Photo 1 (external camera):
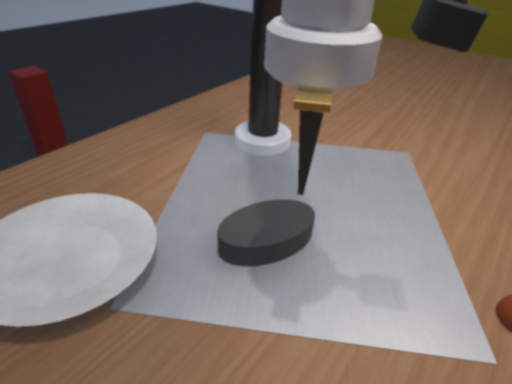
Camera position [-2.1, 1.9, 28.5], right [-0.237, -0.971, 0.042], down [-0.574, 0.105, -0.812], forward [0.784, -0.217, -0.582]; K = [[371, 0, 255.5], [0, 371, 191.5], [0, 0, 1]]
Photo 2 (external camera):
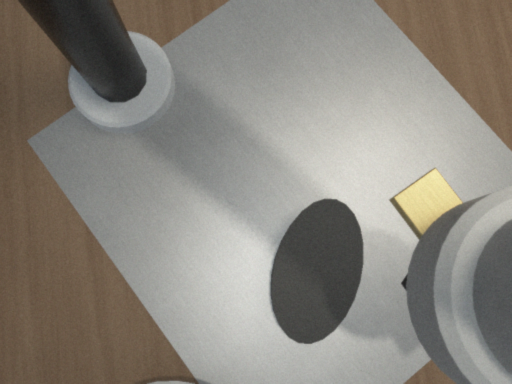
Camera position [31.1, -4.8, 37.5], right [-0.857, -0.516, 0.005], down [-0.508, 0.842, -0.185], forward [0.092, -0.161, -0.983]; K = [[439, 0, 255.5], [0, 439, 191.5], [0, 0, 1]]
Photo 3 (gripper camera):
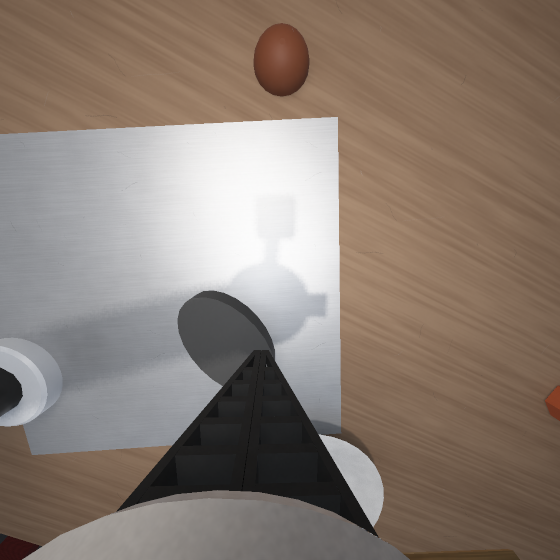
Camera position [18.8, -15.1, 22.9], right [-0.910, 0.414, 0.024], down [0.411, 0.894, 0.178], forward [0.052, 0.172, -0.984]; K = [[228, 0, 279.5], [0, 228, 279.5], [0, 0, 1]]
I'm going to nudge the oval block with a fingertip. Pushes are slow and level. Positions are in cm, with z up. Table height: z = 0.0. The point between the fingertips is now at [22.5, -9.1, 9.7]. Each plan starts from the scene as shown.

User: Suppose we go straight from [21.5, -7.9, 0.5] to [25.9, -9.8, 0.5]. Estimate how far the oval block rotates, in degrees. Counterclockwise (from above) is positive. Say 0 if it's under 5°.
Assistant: 28

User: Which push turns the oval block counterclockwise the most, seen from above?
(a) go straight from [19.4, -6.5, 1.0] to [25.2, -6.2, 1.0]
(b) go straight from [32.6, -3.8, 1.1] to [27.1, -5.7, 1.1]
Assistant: (b)

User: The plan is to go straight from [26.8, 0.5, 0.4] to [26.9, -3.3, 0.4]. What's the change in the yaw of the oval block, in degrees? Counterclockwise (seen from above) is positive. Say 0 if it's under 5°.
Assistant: 0

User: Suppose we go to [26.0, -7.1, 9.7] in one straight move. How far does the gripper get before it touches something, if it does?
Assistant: All the way

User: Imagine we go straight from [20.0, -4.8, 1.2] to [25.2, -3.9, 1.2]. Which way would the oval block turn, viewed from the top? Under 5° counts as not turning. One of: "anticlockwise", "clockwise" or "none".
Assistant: clockwise

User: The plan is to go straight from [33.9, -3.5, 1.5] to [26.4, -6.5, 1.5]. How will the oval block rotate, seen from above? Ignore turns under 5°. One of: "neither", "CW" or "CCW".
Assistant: CCW

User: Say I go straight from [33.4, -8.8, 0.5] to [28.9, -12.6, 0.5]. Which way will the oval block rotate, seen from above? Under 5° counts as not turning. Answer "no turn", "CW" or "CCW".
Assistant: CW

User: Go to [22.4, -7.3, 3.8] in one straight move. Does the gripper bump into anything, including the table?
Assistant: No

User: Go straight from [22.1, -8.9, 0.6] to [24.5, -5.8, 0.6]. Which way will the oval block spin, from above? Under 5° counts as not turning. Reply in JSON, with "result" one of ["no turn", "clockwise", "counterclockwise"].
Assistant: {"result": "clockwise"}

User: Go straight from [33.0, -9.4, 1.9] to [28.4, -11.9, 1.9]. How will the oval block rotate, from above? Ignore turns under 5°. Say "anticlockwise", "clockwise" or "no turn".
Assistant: clockwise
